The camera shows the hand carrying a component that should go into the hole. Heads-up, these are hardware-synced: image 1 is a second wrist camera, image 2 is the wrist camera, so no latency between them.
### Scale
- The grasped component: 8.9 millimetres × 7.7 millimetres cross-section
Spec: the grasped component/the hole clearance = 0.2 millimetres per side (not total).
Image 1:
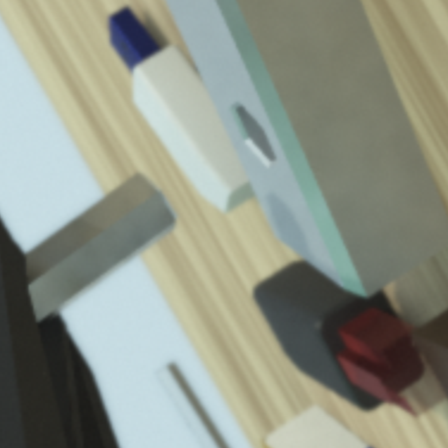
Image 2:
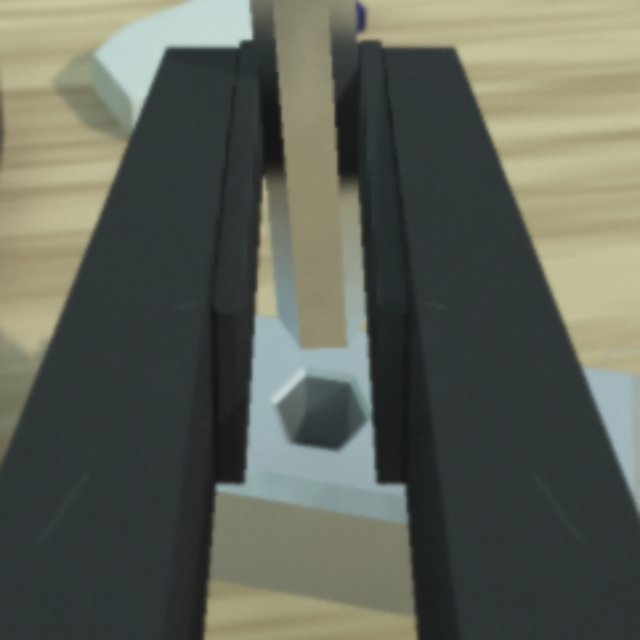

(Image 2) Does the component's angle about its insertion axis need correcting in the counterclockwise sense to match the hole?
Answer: No.
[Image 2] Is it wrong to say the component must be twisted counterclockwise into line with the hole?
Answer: Yes
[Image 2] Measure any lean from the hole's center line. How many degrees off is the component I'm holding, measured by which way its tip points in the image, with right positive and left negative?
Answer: 4°
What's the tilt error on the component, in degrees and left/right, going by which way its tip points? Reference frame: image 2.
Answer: 4° right
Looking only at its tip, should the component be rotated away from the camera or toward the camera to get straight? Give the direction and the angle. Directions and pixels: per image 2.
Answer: Toward the camera, 2°
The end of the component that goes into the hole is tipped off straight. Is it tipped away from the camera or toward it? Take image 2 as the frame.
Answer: away
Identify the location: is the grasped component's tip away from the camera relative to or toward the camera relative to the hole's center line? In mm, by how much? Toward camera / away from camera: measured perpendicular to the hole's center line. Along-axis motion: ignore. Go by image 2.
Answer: 1.7 mm toward
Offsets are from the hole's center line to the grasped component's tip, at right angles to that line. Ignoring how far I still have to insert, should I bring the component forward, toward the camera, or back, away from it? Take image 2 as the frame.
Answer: I should bring it back.
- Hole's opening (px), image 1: (253, 135)
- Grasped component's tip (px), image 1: (159, 198)
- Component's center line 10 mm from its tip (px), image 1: (95, 245)
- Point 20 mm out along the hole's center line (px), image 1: (121, 216)
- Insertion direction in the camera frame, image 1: [0.85, -0.50, 0.13]
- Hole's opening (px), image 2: (321, 408)
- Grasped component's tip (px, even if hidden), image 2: (323, 318)
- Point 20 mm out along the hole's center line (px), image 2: (325, 266)
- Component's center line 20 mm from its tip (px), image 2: (313, 166)
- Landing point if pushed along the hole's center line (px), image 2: (320, 422)
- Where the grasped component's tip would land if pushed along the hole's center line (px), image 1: (258, 137)
